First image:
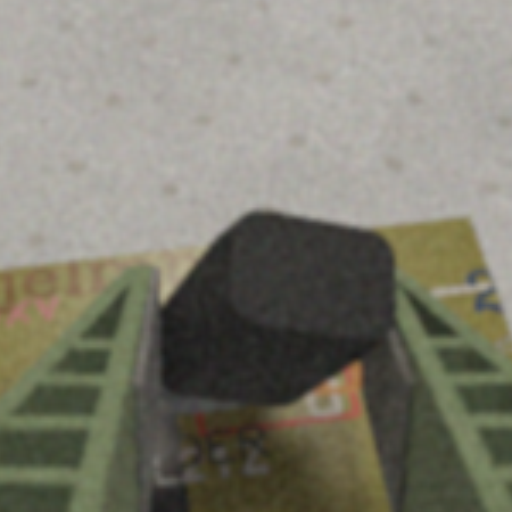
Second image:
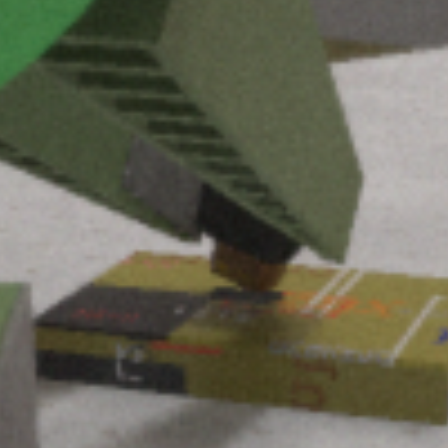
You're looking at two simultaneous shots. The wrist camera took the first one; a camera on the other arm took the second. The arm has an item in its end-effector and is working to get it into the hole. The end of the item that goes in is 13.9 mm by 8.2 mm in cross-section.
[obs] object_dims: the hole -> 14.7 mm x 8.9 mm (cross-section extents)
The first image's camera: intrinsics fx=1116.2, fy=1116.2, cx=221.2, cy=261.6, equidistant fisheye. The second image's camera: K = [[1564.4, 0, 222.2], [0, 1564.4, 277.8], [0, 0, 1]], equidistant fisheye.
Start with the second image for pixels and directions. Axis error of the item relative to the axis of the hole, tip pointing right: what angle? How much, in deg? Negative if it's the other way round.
-9

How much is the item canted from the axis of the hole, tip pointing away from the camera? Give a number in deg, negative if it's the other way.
23

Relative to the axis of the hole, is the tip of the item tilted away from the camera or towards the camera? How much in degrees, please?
23° away

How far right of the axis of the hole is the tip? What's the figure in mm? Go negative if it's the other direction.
-0.4

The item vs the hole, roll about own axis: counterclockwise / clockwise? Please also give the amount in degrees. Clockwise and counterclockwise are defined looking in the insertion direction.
8° clockwise

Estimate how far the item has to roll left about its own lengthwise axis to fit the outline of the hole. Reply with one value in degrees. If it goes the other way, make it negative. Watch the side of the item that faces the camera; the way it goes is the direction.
-8
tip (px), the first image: (208, 371)
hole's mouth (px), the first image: (208, 383)
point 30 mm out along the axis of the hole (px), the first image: (204, 248)
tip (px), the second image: (243, 273)
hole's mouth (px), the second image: (244, 295)
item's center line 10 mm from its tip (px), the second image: (251, 232)
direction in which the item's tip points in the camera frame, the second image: [-0.15, 0.77, 0.62]
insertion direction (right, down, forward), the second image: [0.00, 0.96, 0.27]
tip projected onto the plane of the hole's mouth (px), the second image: (243, 297)
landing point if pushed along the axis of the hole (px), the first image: (208, 389)

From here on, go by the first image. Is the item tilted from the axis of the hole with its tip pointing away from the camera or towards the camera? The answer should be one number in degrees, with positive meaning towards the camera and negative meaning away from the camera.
-17

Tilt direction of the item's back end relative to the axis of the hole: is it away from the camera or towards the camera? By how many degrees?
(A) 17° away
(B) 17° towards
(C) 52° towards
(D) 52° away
B
